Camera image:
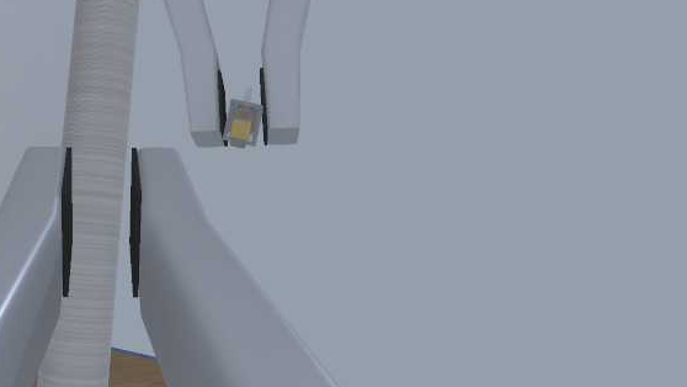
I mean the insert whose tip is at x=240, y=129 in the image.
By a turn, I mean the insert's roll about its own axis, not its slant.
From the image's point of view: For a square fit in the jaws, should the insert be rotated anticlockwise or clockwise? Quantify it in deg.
anticlockwise, 15 deg

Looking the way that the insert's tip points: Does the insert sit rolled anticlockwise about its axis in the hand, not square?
yes

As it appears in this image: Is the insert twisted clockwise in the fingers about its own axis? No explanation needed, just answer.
yes
